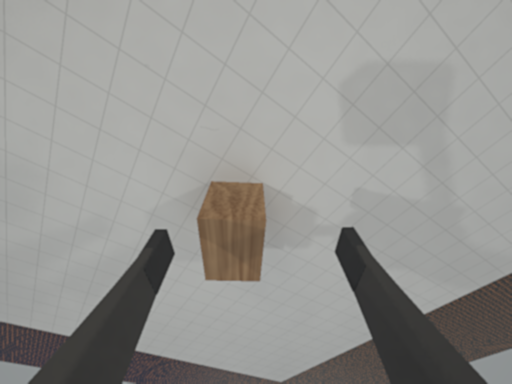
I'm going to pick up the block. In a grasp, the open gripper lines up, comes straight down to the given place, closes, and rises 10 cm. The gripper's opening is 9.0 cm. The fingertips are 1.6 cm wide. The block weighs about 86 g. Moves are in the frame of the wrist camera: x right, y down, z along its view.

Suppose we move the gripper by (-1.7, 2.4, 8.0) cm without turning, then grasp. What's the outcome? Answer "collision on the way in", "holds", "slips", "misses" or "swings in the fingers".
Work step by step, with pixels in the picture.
Open fingertips: (190, 244) and (284, 243)
Their height above the table: 1.5 cm
Way in: clear.
The fingers overlap it by 3.5 cm from their tips.
Width at the pads: 4.4 cm
Once gripped, the pads press on it head-on.
Weight: about 86 g
Center of mass: (235, 230), 2.9 cm horizontally from the middle of where it's gripped
The pads can hold that.
Answer: holds

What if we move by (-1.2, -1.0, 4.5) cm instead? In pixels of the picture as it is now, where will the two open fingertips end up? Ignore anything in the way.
(180, 214) and (297, 213)

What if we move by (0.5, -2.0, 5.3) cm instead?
(206, 200) and (316, 199)

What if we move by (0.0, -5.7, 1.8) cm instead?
(184, 144) and (325, 143)

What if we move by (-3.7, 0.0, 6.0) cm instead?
(158, 223) and (264, 222)
